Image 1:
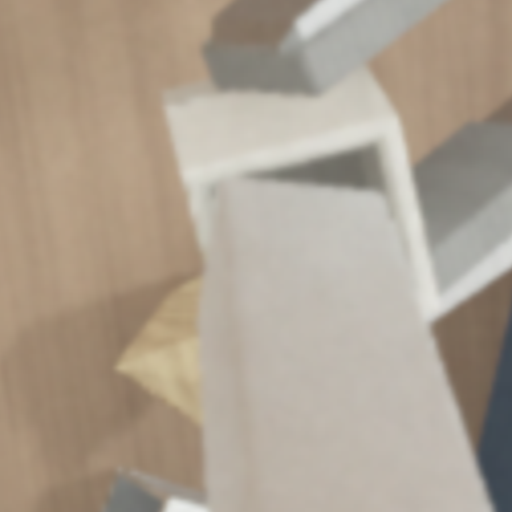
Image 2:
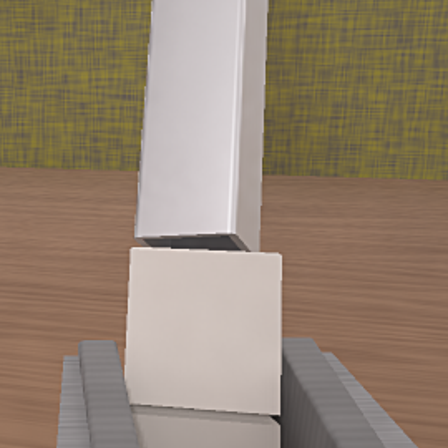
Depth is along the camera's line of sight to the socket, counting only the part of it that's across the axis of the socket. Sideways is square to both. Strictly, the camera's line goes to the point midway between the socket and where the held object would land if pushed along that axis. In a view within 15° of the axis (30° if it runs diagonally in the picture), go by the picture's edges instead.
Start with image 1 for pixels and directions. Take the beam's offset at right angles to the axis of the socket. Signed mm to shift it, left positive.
-2.5 mm
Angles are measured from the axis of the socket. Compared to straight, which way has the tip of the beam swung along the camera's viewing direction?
Away from the camera
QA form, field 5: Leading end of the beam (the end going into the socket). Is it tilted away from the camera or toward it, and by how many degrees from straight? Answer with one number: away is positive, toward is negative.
2°
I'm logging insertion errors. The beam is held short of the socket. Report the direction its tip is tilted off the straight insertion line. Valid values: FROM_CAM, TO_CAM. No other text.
FROM_CAM
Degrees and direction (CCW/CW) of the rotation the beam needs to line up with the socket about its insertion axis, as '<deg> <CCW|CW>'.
21 CCW
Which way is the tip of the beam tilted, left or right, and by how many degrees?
Right, 3 degrees
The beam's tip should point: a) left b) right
a
